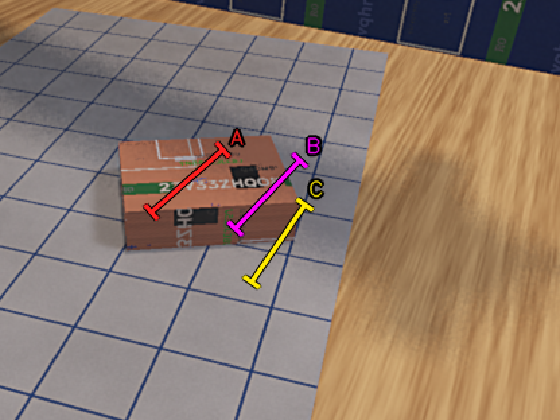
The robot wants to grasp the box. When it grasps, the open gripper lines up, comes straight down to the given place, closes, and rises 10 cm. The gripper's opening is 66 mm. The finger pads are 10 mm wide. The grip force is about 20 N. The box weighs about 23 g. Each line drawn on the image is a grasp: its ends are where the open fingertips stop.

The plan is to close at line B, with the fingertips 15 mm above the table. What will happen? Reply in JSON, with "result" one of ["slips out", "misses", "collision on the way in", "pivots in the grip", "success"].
{"result": "slips out"}
